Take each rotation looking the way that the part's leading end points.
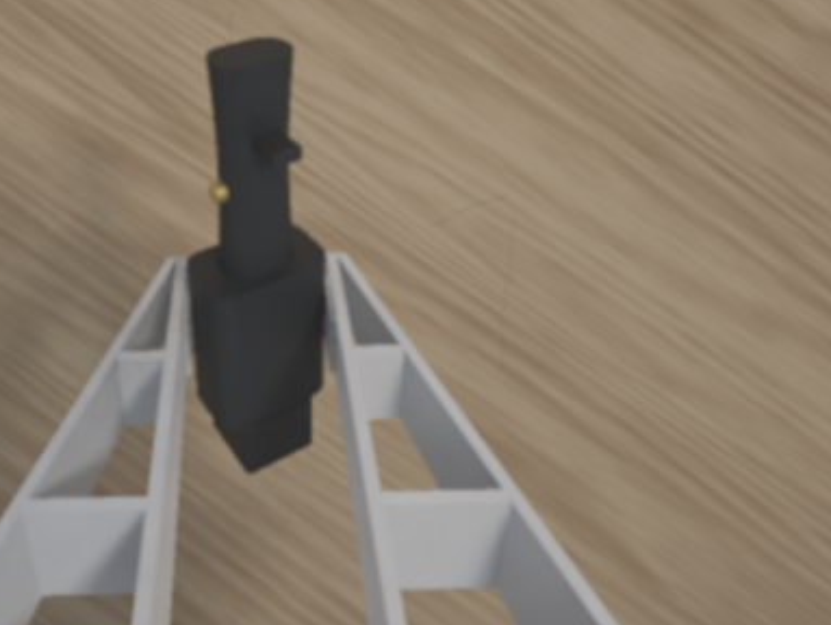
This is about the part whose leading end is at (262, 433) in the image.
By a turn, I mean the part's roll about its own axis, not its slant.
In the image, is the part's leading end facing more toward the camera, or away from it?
away
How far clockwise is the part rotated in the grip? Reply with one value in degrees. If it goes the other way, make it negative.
-29
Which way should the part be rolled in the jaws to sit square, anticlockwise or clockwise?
clockwise
